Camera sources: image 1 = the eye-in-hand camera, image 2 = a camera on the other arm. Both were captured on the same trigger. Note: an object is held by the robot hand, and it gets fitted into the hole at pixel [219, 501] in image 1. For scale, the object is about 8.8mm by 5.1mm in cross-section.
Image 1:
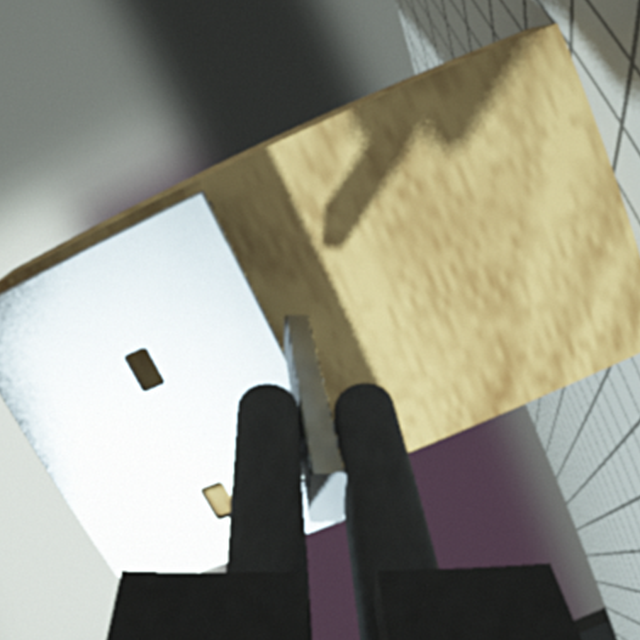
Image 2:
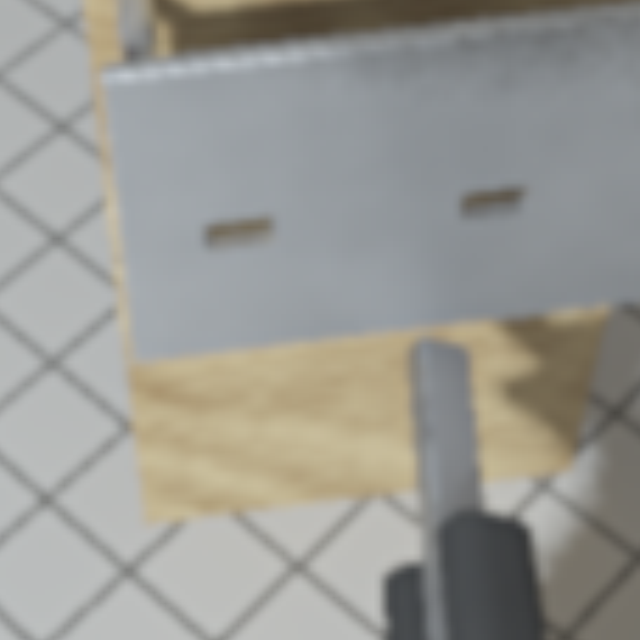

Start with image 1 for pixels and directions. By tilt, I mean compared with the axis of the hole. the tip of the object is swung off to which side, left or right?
left
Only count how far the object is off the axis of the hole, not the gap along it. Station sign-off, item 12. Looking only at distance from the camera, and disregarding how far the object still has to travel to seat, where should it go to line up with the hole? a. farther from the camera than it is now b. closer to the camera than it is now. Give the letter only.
a
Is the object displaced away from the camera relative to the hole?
No
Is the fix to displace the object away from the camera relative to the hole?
Yes
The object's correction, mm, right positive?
-11.6 mm
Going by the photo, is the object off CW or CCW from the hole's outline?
It's off 26° CW.
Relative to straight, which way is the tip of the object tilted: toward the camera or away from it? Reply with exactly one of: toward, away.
toward
